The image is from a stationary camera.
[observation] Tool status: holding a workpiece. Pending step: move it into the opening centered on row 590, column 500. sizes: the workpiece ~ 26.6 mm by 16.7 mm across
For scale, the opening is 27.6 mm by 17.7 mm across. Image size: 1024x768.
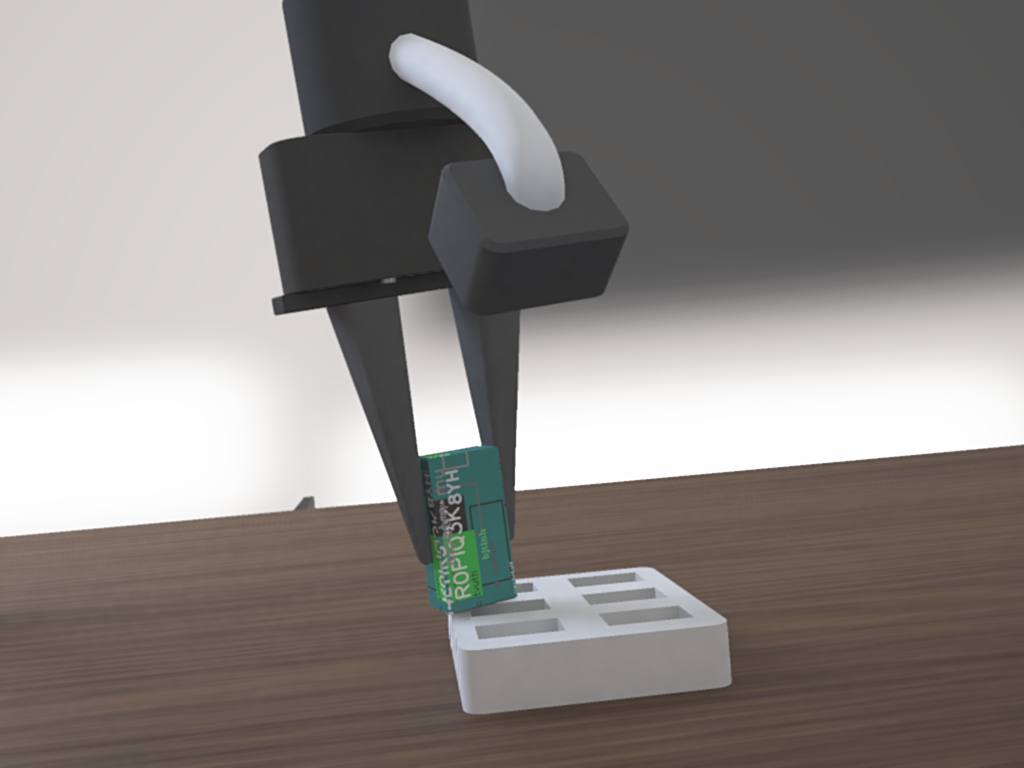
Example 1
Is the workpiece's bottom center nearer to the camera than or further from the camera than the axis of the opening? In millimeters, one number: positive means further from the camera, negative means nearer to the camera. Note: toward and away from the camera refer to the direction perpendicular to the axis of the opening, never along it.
-31

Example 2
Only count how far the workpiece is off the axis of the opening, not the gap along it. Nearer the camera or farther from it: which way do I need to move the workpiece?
Farther from it.
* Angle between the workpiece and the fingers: 3.9 degrees
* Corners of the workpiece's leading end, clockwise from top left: [432, 607], [496, 591], [515, 598], [450, 615]
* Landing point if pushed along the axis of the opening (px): [474, 609]
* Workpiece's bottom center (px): [473, 602]
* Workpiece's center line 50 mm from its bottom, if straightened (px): [462, 461]

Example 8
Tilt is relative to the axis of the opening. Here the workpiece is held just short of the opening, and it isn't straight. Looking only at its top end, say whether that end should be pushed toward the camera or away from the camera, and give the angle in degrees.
Away from the camera, 2.2°

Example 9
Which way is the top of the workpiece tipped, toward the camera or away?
toward
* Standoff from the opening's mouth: 3 mm

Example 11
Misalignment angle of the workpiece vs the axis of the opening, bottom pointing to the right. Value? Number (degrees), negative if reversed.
3.1

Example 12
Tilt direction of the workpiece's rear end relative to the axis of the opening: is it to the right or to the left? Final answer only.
Left
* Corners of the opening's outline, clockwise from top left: [463, 589], [532, 582], [538, 591], [465, 598]

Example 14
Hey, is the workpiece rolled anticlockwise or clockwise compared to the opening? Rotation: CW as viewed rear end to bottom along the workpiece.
Anticlockwise

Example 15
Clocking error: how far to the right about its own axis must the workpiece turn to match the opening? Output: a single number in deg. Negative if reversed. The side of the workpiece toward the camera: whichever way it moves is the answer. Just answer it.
-20.7
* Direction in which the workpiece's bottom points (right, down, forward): [0.13, 0.99, 0.04]

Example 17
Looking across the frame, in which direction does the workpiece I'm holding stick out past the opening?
To the left.

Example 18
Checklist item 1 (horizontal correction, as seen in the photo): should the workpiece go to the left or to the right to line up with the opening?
Right
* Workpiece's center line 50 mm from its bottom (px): [455, 462]
